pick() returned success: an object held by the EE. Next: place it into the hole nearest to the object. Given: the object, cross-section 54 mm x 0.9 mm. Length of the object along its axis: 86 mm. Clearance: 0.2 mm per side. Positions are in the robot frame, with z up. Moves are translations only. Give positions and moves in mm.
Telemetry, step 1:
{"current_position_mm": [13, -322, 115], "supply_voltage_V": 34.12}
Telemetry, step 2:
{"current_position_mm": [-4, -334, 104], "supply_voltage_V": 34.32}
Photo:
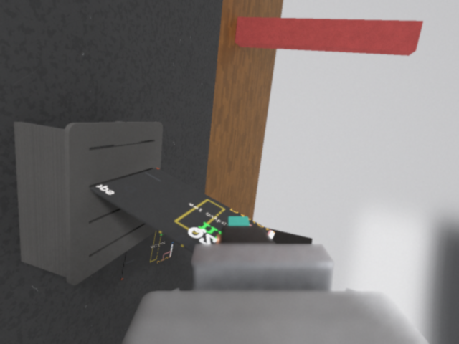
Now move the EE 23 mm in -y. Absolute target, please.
[-4, -357, 104]
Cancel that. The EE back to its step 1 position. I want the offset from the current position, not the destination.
[17, 12, 11]
